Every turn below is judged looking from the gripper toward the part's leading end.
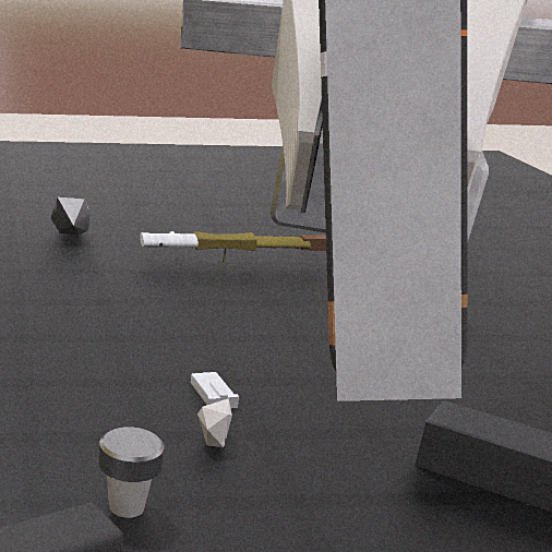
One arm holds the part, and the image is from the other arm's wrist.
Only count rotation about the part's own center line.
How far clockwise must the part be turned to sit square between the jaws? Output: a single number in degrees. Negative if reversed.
-12.5

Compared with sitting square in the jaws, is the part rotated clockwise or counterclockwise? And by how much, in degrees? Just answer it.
clockwise, 12.5°

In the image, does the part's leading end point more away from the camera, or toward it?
toward
